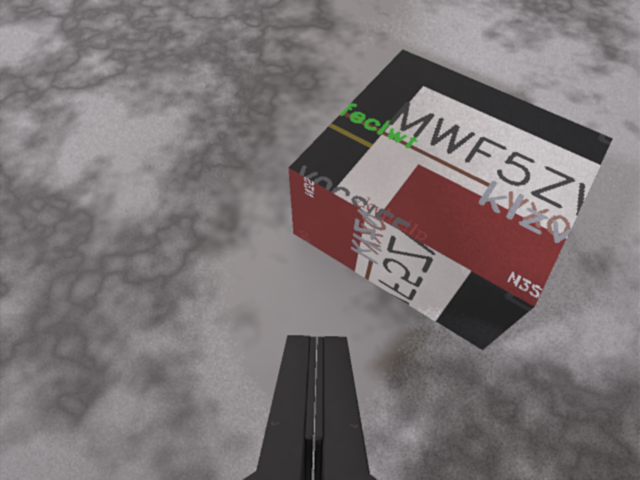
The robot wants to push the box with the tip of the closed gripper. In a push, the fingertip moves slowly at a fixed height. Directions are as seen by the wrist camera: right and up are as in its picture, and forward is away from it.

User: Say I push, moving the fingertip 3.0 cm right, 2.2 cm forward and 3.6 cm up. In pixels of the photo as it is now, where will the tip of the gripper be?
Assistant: (418, 215)

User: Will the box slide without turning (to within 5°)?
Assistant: Yes

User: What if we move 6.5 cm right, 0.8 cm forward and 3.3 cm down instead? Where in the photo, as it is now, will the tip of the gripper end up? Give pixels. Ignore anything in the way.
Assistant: (563, 477)

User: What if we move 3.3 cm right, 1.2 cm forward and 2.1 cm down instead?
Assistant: (438, 423)

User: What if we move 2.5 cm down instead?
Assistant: (316, 460)
